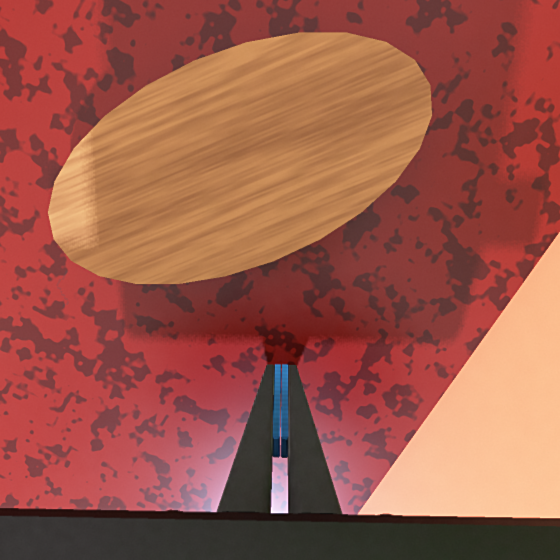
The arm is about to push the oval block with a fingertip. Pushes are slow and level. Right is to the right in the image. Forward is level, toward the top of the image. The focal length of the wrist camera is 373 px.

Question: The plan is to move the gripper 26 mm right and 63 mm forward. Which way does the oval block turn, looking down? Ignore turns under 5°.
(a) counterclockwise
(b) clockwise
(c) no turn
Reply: a
